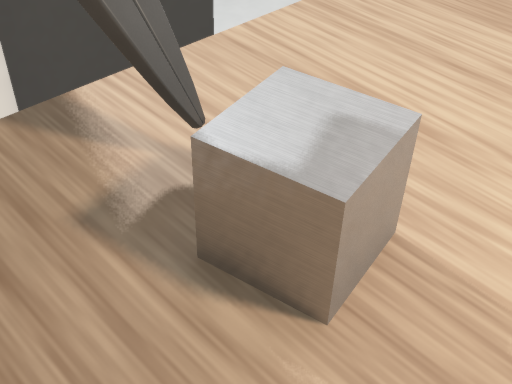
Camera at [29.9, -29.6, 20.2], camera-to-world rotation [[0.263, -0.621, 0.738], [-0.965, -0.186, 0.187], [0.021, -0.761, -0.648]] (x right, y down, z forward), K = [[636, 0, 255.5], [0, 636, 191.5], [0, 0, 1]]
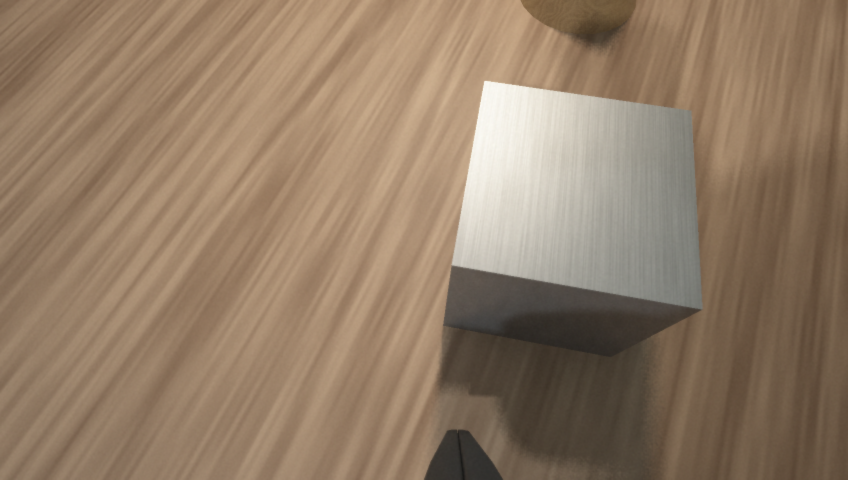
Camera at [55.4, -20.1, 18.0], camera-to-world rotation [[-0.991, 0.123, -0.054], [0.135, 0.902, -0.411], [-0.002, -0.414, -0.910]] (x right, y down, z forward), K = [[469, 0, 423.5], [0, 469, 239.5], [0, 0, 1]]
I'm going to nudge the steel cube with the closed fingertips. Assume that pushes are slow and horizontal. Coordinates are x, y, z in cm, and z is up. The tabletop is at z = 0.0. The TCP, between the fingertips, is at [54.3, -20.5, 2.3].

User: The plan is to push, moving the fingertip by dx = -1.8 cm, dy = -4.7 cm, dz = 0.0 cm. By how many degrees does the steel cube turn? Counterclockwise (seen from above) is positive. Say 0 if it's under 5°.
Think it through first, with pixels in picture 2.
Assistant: The push goes from [457, 435] to [485, 285].
In picture 2, it goes mostly up.
The center of mass is at [552, 230]. Projected to the push's height, it's at [546, 241].
The push's line passes left of the center of mass.
Pushing up, left of the center of mass, turns it clockwise.
Answer: -8

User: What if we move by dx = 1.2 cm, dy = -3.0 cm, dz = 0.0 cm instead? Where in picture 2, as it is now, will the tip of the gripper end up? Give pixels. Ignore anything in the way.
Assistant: [406, 343]
